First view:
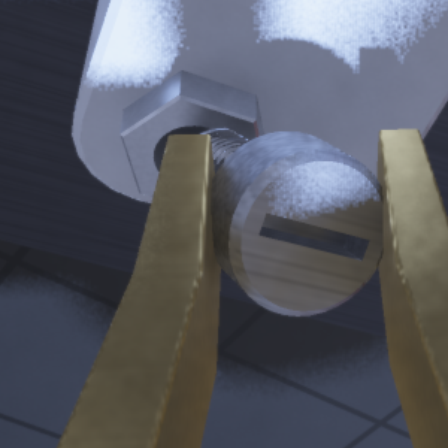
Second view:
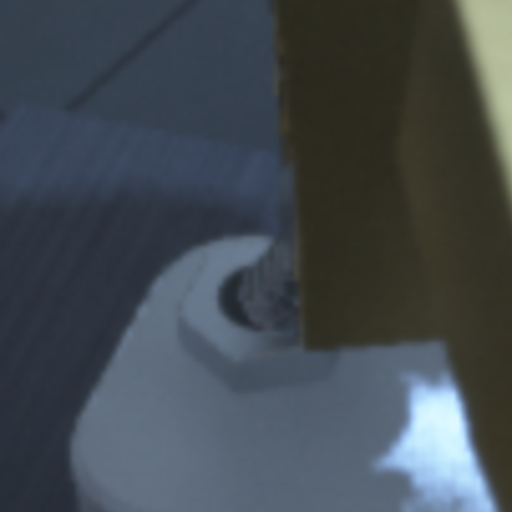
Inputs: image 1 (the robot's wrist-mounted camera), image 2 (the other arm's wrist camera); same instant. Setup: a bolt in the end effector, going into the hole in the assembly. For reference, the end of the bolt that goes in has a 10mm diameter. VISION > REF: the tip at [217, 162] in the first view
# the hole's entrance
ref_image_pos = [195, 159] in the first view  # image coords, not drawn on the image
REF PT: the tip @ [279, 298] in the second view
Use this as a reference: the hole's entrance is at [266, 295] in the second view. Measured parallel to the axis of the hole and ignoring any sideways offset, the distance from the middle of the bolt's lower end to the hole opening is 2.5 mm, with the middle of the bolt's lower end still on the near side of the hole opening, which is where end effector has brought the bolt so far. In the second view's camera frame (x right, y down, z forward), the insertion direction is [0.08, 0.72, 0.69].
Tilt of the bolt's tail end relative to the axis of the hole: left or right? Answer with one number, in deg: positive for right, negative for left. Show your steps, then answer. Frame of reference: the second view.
Tip at [279, 298]
10 mm back along its center line: [312, 265]
If it were straight, that would be at [275, 235]
The difference has a component of 34.8 px right
At about 9.09 px/mm, that's 34.8 / 9.09 = 3.8 mm
Its tail end leans asin(3.8 / 10) = 22° that way, so its tip points left
So: 22
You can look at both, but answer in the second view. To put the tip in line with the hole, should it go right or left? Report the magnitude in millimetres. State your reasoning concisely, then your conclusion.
Tip at [279, 298], hole at [266, 295]
Gap along the axis ≈ 2.5 mm
Pushed straight in, it lands at [280, 313]
Its miss has a component of 12.9 px right
Scale that way ≈ 8.72 px/mm
Offset = 12.9 / 8.72 = 1.5 mm
So: Left, 1.5 mm
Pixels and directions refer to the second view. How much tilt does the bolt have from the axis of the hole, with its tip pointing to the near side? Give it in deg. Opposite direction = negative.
-23
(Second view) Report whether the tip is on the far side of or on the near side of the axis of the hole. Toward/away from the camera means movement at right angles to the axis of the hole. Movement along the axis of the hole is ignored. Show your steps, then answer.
The second view: tip at [279, 298], hole at [266, 295]
The first view: tip at [217, 162], hole at [195, 159]
Let g be the gap along the axis, d the offset away from the second view's camera, and s the offset to the right in the second view
s ≈ 1.5 mm
In the second view it looks -0.3 mm out along the axis: 0.71 g + 0.71 d = -0.3
In the first view it looks 2.8 mm across the axis (right is positive): -0.99 d - 0.12 s = 2.8
Solving: g = 2.6 mm, d = -3.0 mm
So: Near side
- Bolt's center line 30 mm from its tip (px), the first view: [303, 228]
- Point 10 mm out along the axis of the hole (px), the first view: [192, 207]
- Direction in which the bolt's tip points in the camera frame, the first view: [-0.46, -0.33, 0.82]
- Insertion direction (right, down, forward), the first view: [-0.09, -0.71, 0.70]
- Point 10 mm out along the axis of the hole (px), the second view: [261, 233]
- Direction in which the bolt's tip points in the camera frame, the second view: [-0.31, 0.39, 0.87]
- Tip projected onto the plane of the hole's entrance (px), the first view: [217, 150]
